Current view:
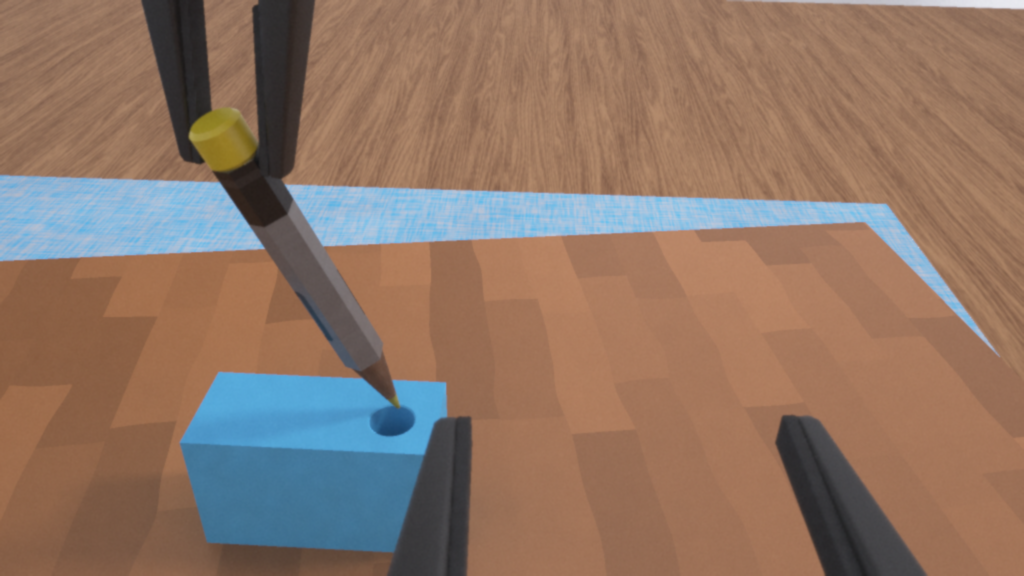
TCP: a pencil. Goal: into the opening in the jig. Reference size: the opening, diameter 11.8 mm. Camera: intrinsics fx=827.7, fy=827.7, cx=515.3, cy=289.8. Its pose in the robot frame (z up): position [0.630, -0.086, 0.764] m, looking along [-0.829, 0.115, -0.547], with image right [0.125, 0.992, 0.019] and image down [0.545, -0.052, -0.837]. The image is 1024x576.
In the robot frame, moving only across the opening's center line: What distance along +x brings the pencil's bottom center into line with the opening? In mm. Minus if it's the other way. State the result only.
4

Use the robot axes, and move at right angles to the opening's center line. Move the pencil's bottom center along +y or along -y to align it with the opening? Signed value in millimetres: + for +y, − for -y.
-2

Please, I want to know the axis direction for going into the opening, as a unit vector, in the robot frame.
[0.00, 0.00, -1.00]

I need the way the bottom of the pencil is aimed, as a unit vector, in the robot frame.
[-0.11, 0.34, -0.93]

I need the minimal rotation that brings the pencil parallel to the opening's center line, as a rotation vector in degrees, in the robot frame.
[-20, -6, 0]

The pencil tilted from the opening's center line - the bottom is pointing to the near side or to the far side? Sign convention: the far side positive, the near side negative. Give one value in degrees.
5.5

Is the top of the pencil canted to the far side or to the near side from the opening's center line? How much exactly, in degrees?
5.5 degrees to the near side

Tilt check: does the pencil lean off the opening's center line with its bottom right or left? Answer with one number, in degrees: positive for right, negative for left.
20.4

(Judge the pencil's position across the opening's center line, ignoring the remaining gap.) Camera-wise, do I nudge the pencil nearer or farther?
nearer

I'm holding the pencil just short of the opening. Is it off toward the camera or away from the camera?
It's off away from the camera.

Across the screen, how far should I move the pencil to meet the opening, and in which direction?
2 mm to the left

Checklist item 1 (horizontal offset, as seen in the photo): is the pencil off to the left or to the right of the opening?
Right

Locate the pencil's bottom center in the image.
(398, 407)

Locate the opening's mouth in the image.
(392, 419)

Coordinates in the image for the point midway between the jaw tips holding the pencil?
(237, 166)

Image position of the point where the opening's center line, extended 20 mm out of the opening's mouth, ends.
(386, 359)

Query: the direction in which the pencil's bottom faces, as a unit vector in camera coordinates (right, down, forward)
[0.31, 0.70, 0.64]

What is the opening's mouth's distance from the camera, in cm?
22.1 cm

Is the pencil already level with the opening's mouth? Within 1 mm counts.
yes

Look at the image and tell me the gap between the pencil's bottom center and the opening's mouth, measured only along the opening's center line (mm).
0

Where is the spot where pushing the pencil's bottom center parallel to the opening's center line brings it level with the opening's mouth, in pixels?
(398, 408)

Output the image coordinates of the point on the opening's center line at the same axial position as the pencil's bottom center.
(391, 418)

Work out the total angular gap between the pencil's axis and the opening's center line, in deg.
21.1
